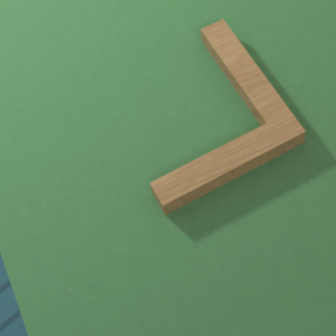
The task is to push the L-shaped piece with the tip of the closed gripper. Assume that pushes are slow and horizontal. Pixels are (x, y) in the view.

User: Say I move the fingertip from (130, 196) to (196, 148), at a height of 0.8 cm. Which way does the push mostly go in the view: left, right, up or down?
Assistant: right

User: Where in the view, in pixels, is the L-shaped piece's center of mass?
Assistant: (236, 120)

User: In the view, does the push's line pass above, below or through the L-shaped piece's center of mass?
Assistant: Through it

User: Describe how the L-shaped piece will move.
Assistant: It slides along with almost no turn.
